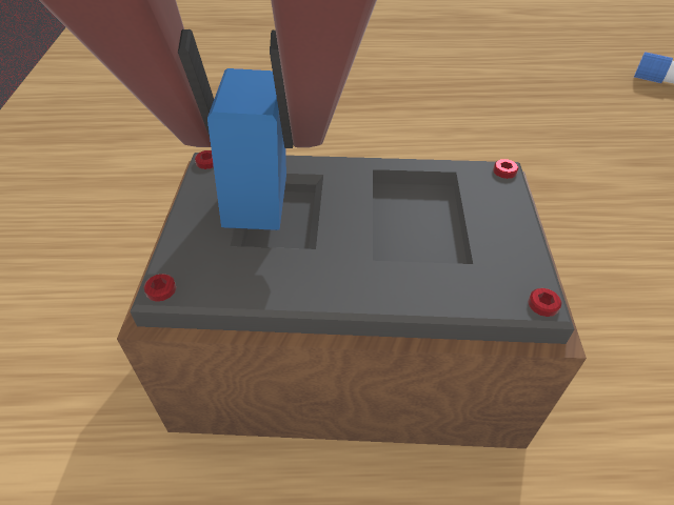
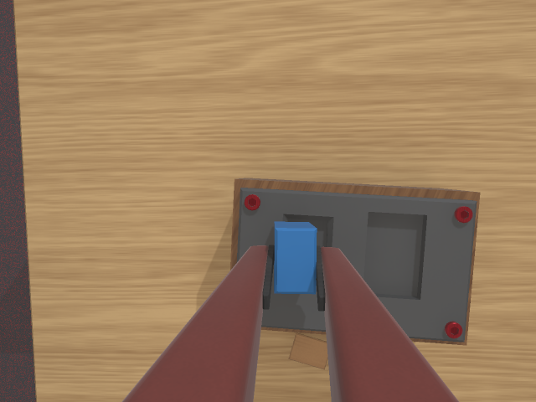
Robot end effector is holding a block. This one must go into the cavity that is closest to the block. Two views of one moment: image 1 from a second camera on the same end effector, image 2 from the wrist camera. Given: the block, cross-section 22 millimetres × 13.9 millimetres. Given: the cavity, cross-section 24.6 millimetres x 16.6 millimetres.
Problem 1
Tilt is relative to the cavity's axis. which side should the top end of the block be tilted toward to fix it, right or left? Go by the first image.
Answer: left

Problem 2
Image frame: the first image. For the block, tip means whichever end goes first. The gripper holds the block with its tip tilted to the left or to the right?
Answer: The tip is tilted to the left.

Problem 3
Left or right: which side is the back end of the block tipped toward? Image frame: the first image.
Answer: Right

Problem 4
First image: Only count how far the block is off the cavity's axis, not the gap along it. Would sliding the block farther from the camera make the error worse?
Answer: Yes

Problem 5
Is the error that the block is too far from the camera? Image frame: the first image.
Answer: Yes

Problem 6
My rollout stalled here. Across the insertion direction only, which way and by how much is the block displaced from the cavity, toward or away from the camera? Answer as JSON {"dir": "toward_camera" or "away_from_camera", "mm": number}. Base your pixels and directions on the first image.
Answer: {"dir": "away_from_camera", "mm": 2}

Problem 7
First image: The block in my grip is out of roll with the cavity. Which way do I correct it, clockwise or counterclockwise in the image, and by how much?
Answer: Clockwise, by 2°.

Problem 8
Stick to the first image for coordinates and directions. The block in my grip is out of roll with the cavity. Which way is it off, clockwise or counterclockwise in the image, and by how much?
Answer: Counterclockwise, by 2°.

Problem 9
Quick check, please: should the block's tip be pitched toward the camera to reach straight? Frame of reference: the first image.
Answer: No

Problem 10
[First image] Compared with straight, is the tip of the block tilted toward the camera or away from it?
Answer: The tip is tilted 2° toward the camera.

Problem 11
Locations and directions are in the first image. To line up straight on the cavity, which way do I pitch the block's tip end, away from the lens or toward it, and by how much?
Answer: Away from the lens, 2°

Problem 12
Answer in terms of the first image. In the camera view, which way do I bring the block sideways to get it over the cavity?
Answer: To the right
